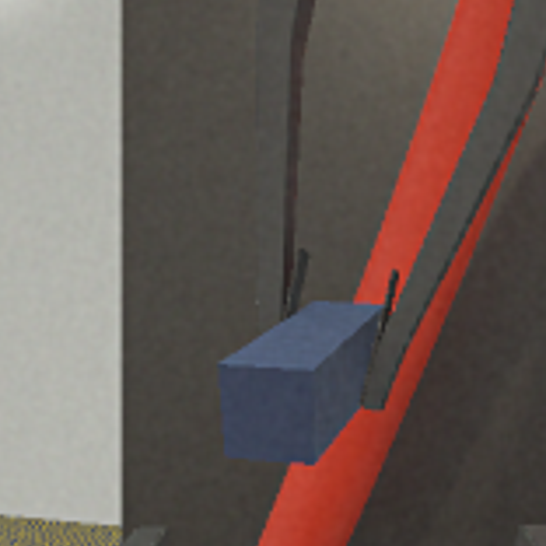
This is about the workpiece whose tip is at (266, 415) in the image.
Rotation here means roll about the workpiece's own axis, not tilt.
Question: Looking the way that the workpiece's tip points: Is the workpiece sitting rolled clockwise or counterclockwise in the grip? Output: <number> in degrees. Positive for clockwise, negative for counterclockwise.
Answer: 10
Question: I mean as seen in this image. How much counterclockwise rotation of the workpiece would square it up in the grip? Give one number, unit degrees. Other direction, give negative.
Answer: -10
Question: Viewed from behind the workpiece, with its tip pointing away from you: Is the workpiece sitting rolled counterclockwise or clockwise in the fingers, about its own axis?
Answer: clockwise
